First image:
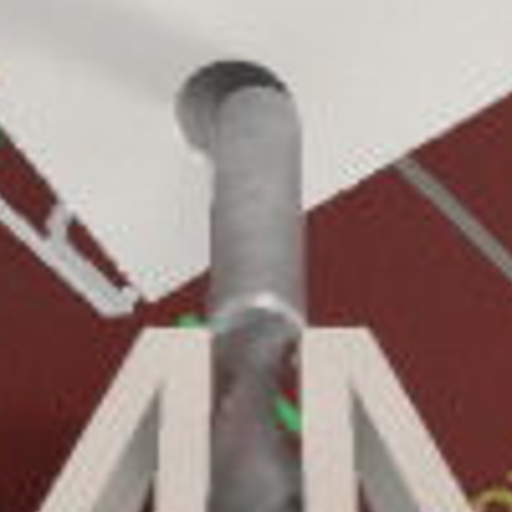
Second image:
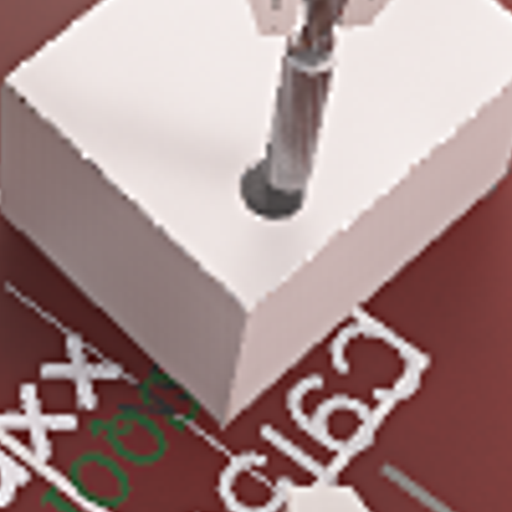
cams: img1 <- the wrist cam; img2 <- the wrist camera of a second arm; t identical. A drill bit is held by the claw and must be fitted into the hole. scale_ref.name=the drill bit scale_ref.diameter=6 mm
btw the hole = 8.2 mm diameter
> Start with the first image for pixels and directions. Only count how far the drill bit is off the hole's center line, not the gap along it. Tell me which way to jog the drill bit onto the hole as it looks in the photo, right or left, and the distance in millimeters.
Left, 1.7 millimeters
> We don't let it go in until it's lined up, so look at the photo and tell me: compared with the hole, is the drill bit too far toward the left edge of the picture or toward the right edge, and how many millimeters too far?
Toward the right edge, 1.7 mm
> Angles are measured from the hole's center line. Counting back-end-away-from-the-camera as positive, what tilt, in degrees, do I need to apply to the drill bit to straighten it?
2 degrees
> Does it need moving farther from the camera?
Yes.
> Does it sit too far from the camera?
No.
